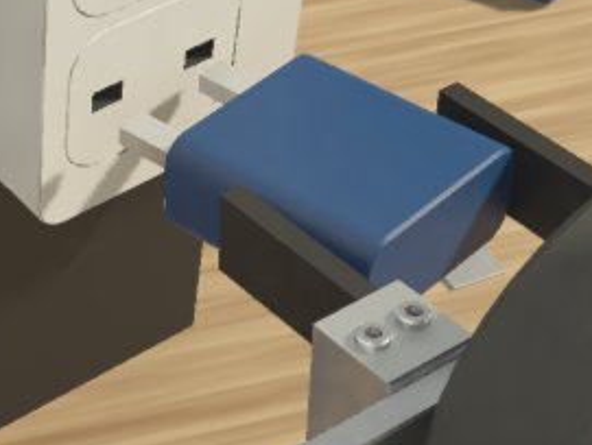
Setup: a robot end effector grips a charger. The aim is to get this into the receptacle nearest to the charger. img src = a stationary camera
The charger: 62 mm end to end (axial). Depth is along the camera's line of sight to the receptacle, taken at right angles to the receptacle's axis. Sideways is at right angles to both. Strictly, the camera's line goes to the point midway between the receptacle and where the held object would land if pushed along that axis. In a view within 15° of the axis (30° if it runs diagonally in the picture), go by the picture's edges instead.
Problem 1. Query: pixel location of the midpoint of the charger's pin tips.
[169, 100]
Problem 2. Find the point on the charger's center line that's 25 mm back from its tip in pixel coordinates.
[272, 153]
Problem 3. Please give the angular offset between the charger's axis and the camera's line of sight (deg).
56.7°
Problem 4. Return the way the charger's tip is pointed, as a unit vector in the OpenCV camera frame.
[-0.69, -0.44, 0.58]
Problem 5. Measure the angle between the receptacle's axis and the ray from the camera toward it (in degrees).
54.6°
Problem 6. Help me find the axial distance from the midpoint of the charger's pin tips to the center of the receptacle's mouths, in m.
0.0052 m
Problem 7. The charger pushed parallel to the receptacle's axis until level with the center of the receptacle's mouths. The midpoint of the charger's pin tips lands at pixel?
[151, 85]
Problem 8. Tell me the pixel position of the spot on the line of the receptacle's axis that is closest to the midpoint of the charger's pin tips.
[171, 89]
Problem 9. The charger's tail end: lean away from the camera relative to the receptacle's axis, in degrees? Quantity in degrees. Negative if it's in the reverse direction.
0.5
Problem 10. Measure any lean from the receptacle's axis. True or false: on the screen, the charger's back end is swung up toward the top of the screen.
True
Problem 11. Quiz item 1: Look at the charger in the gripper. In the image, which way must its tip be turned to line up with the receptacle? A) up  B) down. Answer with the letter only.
A
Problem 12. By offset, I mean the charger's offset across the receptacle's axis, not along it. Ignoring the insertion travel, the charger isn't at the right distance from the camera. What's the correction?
Bring it closer to the camera.
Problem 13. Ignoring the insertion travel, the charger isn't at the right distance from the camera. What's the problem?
It's too far from the camera.
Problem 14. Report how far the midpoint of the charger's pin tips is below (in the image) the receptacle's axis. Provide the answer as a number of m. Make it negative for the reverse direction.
0.0018
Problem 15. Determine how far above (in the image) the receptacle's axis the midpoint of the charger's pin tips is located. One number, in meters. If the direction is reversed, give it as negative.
-0.0018
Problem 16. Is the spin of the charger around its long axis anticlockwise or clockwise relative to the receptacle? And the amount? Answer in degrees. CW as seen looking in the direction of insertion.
0.0°
